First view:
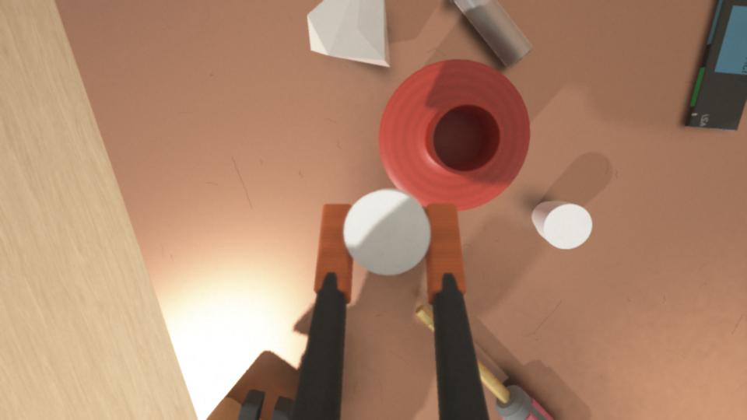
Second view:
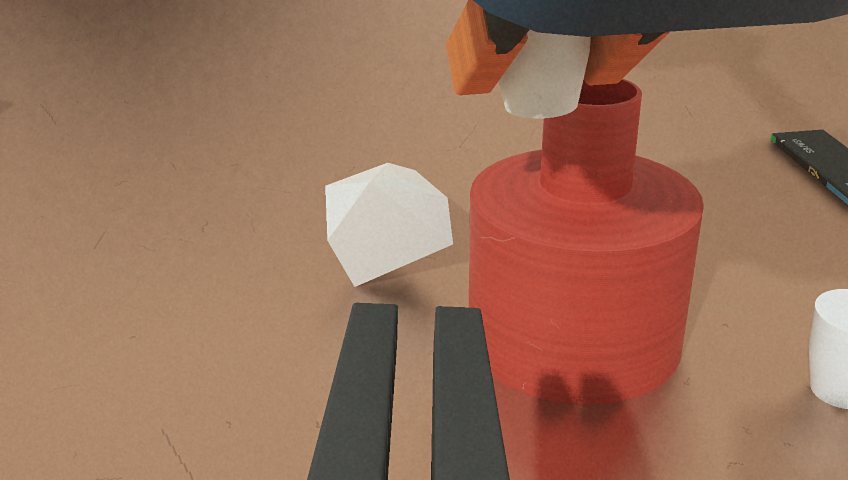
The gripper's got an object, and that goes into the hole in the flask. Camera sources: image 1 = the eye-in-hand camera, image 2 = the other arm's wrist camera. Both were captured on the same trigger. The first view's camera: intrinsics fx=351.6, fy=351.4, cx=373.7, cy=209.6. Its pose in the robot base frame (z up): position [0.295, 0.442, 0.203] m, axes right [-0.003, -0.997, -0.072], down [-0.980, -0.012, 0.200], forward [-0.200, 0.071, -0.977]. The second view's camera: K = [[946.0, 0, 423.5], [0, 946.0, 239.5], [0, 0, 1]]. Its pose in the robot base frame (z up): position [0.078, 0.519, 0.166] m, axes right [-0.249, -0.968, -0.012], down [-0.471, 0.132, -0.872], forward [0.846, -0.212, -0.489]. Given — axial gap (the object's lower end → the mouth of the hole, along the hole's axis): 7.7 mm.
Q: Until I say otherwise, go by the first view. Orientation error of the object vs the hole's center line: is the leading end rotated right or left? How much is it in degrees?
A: right, 3 degrees
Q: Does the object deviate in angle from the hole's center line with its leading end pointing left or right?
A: right
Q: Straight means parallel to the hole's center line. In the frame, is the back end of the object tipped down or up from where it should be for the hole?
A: up
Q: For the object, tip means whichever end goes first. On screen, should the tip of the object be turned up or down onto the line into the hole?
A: up
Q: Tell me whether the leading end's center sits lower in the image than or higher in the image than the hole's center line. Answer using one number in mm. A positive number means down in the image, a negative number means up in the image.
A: 25.9
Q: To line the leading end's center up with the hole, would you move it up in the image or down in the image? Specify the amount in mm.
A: up, 25.9 mm
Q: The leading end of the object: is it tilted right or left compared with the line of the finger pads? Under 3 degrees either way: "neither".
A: right
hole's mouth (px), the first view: (466, 138)
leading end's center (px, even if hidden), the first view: (393, 216)
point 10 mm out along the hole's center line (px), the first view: (472, 138)
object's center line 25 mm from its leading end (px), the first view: (386, 232)
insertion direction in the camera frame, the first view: [0.07, -0.20, 0.98]
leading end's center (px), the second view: (541, 105)
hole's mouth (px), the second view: (593, 89)
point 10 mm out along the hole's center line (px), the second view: (596, 52)
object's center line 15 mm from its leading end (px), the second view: (540, 41)
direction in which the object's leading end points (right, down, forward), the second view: [0.07, 0.88, 0.46]
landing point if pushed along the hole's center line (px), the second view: (539, 137)
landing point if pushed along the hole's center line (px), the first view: (393, 211)
